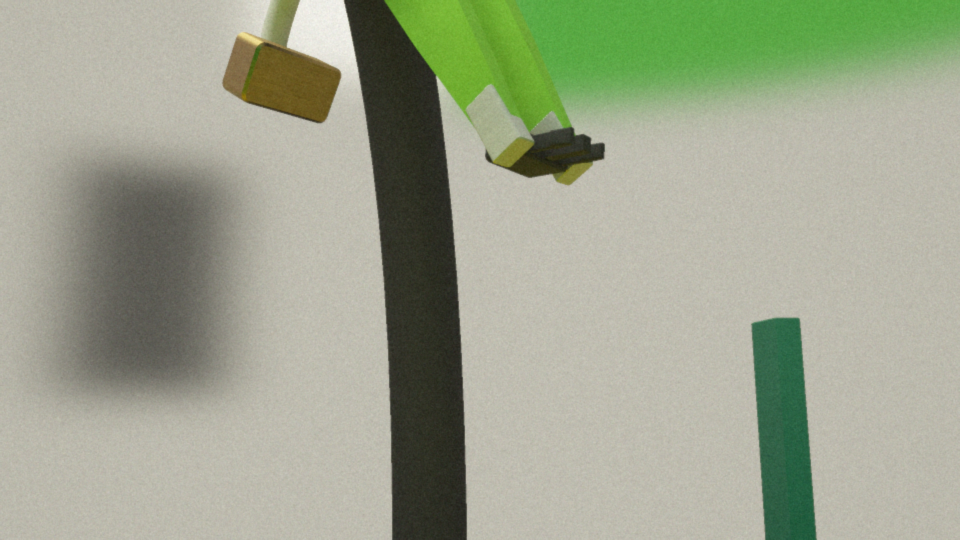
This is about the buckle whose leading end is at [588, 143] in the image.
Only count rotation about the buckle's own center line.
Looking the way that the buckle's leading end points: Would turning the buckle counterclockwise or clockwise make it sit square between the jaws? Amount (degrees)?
4° clockwise
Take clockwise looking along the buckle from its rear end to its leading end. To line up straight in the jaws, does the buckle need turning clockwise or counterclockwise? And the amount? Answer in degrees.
4° clockwise
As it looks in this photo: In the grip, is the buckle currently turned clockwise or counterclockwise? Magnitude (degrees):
4° clockwise
